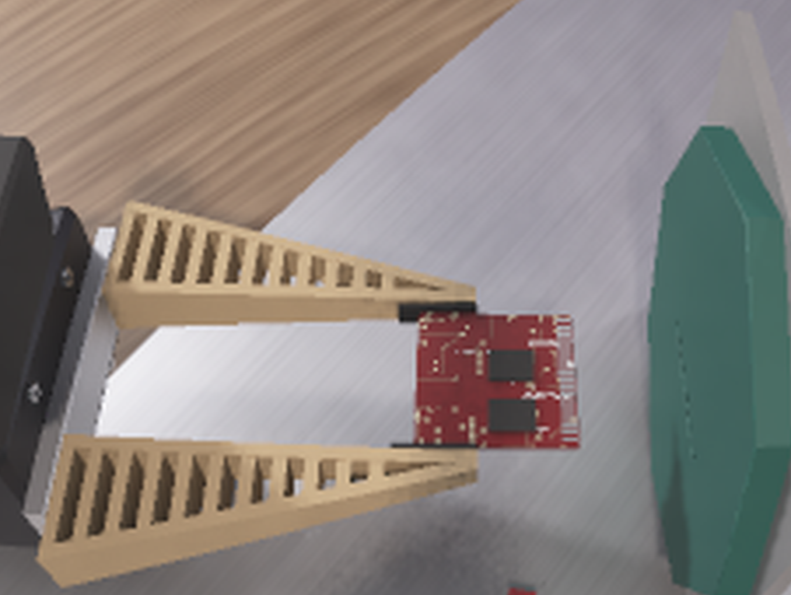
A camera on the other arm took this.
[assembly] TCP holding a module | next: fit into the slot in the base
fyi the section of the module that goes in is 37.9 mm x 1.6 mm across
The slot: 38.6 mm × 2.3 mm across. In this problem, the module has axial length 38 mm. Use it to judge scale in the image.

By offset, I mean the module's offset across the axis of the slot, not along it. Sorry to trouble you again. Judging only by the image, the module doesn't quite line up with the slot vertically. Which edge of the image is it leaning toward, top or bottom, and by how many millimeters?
Top, 2.1 mm
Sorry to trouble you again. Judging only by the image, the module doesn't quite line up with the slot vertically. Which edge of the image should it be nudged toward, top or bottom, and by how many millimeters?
Bottom, 2.1 mm
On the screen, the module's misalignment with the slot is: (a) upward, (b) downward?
(a) upward
